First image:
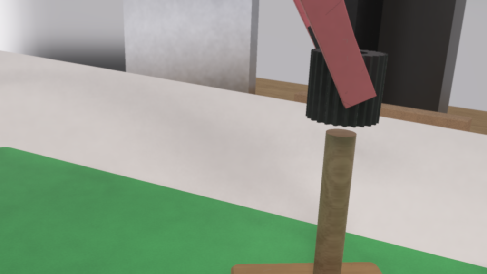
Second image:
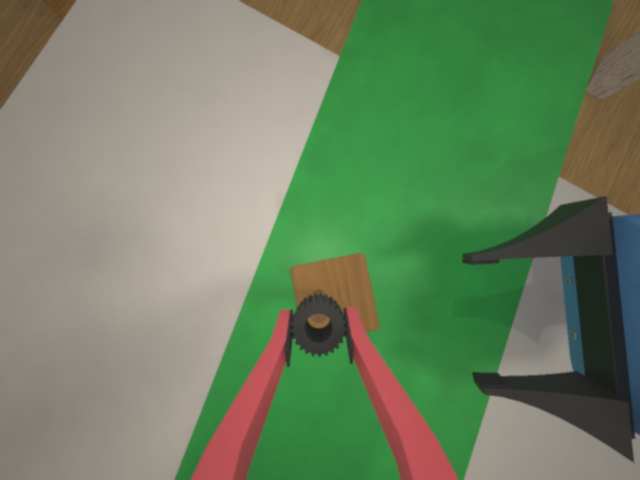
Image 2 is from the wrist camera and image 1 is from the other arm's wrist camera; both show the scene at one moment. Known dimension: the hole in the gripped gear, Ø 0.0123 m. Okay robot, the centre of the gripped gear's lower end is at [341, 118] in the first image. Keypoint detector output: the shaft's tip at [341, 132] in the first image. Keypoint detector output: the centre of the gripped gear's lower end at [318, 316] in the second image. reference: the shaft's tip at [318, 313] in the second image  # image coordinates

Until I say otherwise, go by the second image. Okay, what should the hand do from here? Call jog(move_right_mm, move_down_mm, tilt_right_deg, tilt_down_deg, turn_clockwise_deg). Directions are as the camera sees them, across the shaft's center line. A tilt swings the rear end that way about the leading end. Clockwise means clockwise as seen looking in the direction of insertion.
jog(0.0, -0.3, 0, 0, 0)
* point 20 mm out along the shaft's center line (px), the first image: [346, 75]
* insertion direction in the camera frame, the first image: [-0.03, 0.96, 0.29]
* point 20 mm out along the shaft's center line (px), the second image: [318, 323]
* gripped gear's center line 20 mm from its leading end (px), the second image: [318, 326]
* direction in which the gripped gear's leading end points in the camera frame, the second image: [0.00, 0.08, 1.00]
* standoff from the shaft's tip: 5.3 mm
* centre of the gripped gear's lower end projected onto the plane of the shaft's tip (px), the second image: [318, 313]
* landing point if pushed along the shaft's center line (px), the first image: [340, 132]

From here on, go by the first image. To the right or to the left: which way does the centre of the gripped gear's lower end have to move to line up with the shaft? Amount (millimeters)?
right, 0.3 mm
